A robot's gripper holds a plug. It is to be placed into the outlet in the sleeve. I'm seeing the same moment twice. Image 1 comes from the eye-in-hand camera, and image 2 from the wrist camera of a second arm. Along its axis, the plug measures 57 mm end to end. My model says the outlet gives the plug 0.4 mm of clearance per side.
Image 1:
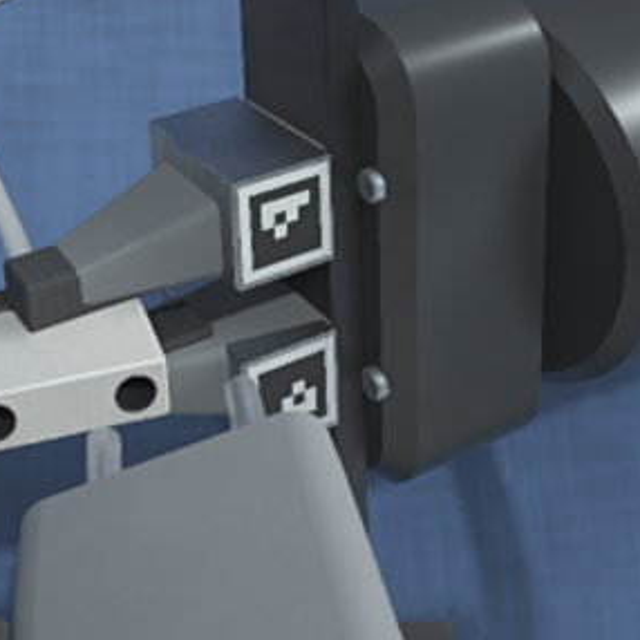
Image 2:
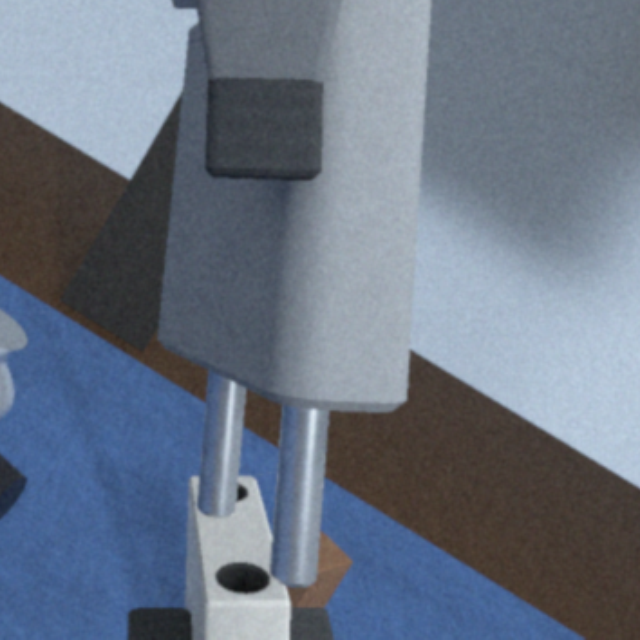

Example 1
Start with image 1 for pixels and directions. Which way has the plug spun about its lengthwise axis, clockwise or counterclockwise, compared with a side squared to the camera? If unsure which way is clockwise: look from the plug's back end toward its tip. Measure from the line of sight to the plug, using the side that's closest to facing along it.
Counterclockwise
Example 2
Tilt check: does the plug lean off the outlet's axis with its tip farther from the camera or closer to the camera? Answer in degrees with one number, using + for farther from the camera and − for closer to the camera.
7
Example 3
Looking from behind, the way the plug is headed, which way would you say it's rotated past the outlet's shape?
Counterclockwise.
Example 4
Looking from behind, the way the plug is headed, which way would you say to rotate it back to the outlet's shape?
Clockwise.
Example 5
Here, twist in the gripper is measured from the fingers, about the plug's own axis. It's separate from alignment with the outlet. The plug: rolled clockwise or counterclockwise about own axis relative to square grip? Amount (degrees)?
24 degrees counterclockwise
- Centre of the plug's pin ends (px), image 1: (171, 413)
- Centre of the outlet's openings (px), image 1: (66, 408)
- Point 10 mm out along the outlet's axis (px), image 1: (80, 459)
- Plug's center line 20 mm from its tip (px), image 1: (184, 519)
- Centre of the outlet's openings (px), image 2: (233, 530)
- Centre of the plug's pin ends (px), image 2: (250, 543)
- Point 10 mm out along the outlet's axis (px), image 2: (235, 447)
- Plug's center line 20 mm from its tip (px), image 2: (266, 344)
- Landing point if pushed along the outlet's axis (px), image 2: (248, 596)
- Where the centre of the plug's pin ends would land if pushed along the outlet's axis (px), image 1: (160, 387)
